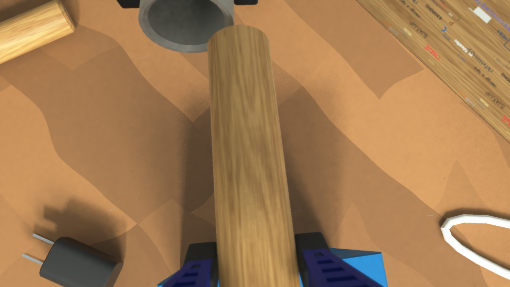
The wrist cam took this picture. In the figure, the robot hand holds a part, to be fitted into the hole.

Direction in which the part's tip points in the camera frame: [-0.09, -0.89, 0.44]
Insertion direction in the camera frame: [-0.02, -0.91, 0.41]
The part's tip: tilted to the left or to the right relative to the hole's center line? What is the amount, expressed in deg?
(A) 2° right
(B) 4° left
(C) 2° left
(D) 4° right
B
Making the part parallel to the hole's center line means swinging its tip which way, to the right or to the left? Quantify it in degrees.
4° right
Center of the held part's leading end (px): (237, 42)
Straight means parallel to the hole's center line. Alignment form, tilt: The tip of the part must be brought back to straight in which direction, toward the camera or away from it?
The tip must be brought back 2° toward the camera.
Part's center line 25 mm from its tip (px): (243, 98)
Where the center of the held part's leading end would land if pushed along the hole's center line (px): (237, 33)
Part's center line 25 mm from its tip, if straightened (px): (238, 100)
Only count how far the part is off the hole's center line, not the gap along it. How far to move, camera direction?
3 mm toward the camera.
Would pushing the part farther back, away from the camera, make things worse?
Yes
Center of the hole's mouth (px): (186, 24)
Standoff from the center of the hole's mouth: 4 mm
